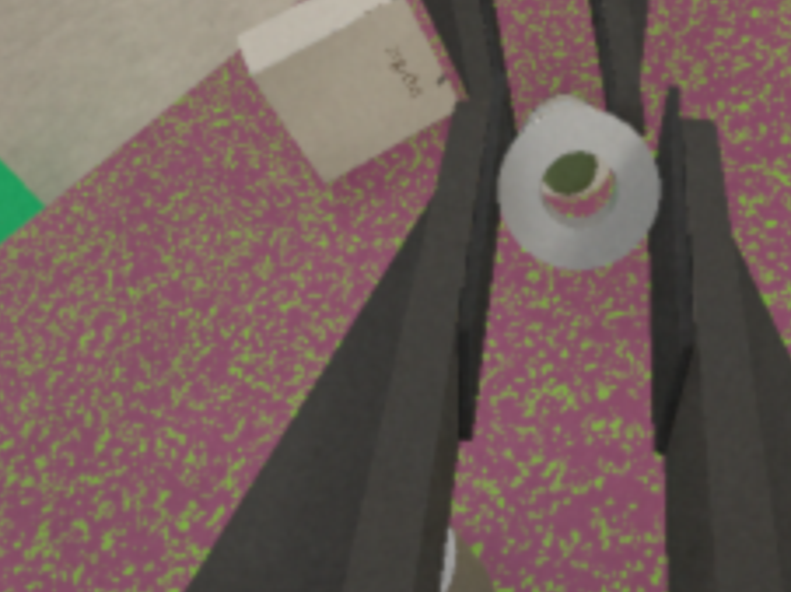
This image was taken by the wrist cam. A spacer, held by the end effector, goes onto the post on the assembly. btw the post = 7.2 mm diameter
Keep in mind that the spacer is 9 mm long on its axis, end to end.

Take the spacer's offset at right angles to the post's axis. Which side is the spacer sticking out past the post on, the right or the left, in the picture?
right
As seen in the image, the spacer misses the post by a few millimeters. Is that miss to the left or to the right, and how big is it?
To the right, 1.0 mm
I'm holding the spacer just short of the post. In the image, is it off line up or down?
down
